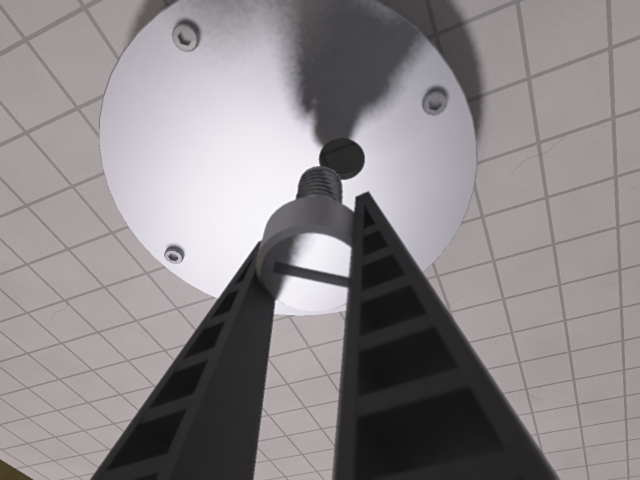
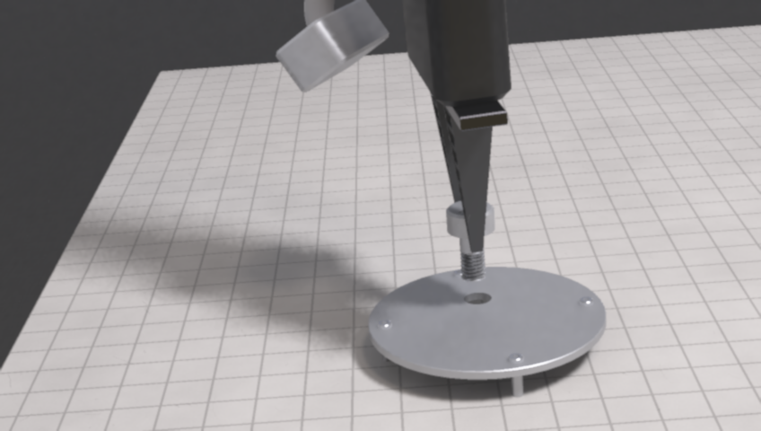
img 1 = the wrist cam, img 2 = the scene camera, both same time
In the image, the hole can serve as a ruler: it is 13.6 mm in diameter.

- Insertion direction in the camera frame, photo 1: [0.04, -0.58, 0.81]

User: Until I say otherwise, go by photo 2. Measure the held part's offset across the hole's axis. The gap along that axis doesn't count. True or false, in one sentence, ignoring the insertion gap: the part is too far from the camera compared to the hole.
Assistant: False, it is not too far from the camera.
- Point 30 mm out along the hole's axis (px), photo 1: [341, 217]
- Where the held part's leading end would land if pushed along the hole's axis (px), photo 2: [475, 303]
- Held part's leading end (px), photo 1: [320, 184]
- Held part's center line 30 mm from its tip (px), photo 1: [314, 256]
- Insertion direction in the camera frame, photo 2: [0.08, 0.93, 0.37]
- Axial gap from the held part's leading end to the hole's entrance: 14.0 mm
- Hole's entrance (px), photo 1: [341, 159]
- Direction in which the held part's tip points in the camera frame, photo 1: [0.04, -0.58, 0.81]

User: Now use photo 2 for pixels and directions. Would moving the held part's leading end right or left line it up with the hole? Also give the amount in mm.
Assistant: Right, 1.4 mm
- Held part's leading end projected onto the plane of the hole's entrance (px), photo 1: [322, 161]
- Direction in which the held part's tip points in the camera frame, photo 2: [0.08, 0.93, 0.37]

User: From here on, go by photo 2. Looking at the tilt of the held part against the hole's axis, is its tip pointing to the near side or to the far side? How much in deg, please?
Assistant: 0°
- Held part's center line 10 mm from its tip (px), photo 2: [472, 258]
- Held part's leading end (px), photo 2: [473, 277]
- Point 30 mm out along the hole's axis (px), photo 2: [474, 241]
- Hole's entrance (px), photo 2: [477, 298]
